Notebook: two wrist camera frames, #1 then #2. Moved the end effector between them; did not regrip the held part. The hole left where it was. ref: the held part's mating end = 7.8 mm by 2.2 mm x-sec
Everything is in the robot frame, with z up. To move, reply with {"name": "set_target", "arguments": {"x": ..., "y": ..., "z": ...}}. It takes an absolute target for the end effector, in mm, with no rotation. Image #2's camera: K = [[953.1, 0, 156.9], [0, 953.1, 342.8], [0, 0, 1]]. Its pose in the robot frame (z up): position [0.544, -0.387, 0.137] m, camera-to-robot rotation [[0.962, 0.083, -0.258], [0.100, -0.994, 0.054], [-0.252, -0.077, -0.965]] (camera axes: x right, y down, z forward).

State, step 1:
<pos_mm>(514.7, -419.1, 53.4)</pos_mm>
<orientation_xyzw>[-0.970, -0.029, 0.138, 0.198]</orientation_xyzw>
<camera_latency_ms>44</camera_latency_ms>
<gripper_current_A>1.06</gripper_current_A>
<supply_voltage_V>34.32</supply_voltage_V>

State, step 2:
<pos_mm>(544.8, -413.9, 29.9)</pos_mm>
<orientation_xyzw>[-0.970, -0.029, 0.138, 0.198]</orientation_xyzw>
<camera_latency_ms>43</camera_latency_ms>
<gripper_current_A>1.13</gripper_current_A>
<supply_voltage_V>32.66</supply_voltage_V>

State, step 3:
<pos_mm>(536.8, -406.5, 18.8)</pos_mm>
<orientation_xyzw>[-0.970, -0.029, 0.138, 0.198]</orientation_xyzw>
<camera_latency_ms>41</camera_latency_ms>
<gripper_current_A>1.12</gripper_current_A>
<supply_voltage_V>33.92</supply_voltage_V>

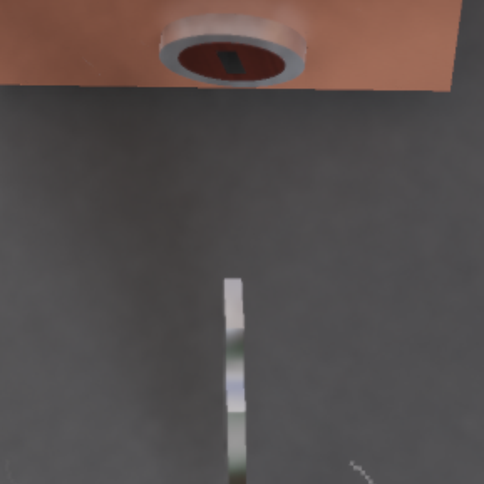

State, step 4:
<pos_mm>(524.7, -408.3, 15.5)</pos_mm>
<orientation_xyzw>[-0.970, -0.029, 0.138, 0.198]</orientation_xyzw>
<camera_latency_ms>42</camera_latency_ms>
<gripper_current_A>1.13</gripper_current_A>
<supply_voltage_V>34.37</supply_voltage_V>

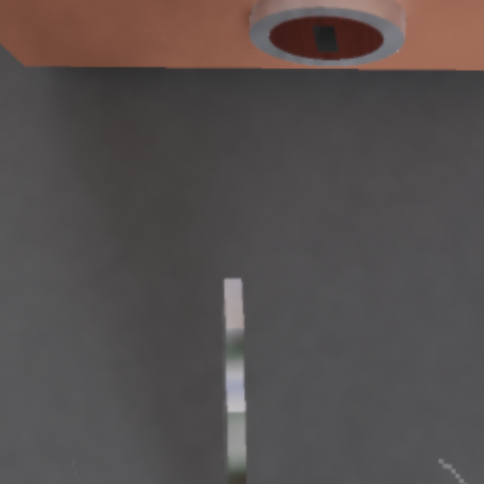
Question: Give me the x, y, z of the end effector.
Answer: (524.7, -408.3, 15.5)
